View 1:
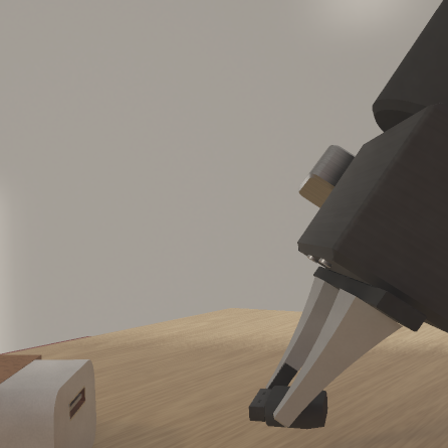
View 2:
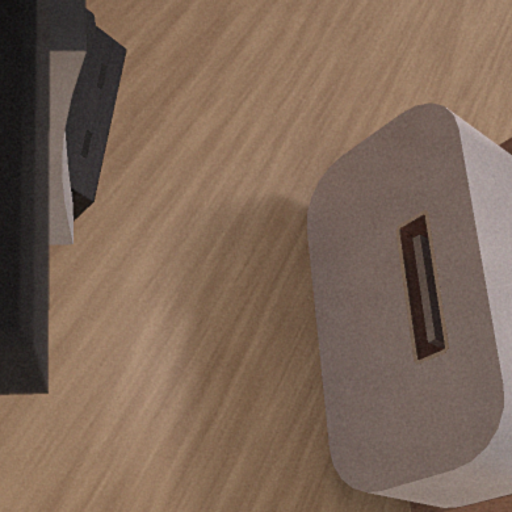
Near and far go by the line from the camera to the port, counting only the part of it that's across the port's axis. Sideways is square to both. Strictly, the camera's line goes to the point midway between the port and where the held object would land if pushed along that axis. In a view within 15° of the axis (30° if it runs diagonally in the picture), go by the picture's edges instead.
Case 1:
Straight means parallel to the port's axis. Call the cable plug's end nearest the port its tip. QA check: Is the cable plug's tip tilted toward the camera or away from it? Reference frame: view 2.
The tip is tilted 8.6° toward the camera.
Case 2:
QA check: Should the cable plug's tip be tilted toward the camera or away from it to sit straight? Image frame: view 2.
The tip should be tilted 8.6° away from the camera.
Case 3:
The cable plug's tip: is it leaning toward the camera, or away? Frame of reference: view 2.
toward
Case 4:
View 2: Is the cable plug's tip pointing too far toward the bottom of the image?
Yes
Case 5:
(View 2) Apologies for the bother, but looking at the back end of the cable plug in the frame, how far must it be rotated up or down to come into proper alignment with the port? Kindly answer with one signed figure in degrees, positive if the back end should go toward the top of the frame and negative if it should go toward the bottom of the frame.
-8.5°
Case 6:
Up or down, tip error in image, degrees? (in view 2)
Down 8.5°
